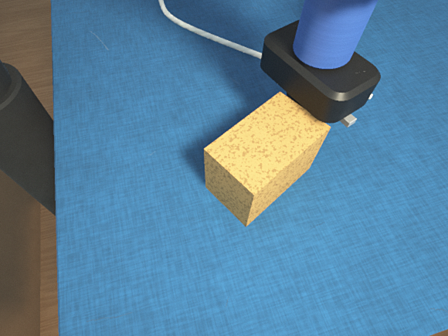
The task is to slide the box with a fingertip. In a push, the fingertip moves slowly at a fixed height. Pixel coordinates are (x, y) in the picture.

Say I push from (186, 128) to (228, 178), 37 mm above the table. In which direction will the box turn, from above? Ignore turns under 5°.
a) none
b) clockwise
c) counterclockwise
c
